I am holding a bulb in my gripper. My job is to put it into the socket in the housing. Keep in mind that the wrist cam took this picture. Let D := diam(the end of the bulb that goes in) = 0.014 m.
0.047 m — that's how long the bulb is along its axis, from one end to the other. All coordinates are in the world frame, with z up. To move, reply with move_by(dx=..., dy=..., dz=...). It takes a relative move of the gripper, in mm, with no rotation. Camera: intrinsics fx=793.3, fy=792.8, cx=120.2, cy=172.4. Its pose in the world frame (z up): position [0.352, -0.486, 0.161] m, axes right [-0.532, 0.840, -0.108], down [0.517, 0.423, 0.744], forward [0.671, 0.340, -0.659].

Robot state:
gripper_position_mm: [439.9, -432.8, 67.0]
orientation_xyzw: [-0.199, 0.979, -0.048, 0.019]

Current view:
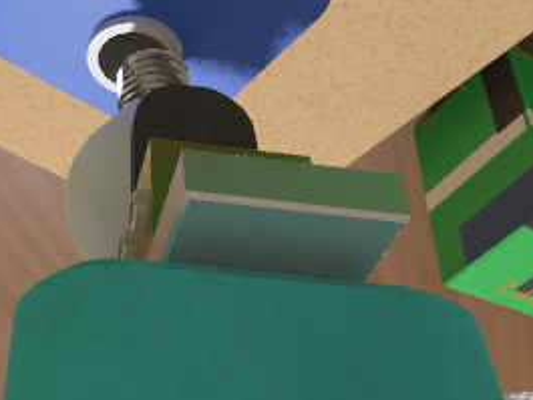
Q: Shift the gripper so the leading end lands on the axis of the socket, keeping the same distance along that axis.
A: move_by(dx=2.0, dy=-3.5, dz=0.0)
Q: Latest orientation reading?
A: [-0.199, 0.979, -0.048, 0.019]
